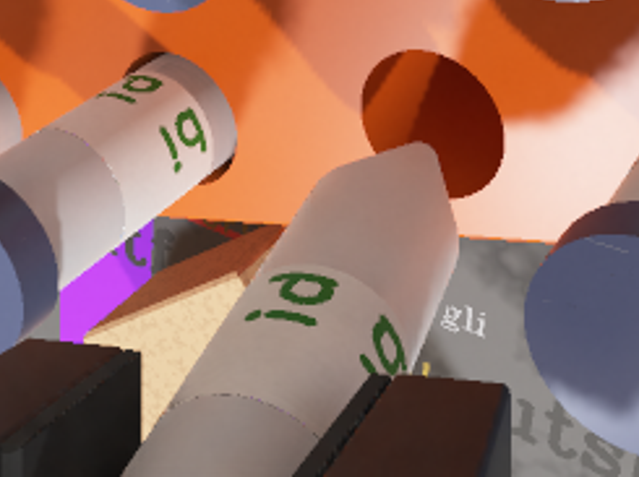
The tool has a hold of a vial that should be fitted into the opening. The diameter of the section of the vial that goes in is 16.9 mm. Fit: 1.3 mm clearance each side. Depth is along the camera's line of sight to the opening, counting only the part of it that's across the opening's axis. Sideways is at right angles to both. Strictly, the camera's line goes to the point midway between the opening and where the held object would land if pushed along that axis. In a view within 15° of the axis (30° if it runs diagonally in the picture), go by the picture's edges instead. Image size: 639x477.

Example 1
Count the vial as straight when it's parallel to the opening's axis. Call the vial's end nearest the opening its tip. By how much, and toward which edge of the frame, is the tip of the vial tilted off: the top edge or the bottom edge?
9° toward the top edge
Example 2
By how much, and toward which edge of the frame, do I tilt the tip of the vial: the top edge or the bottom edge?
9° toward the bottom edge
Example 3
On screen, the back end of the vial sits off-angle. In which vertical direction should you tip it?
Up
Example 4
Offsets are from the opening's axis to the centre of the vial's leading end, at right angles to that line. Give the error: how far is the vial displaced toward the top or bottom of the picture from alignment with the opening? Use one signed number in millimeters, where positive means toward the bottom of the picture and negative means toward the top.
+2 mm
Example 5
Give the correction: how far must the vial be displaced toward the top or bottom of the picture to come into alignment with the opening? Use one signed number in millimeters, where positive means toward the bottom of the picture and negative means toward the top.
-2 mm
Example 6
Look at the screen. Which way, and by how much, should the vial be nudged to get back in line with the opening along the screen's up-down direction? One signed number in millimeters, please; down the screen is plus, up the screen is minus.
-2 mm
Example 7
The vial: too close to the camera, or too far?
Too close
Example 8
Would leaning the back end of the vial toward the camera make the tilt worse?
Yes
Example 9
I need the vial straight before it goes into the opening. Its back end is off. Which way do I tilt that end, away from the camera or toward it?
Away from the camera.
